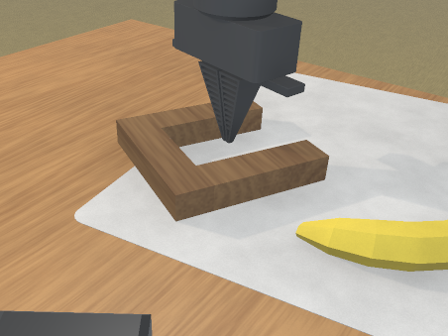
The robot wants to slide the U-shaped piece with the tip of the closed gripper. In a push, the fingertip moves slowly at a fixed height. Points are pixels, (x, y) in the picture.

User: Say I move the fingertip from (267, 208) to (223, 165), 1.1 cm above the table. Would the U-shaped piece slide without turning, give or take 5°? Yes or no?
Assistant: Yes
